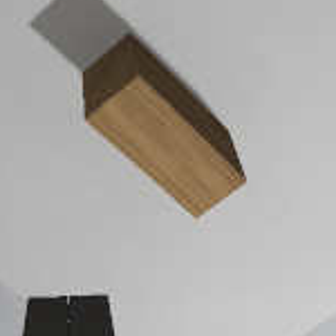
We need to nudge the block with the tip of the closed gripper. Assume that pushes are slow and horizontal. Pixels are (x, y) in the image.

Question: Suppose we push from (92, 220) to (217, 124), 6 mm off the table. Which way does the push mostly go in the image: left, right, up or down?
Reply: right

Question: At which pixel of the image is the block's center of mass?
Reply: (163, 126)

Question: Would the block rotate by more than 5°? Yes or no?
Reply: Yes
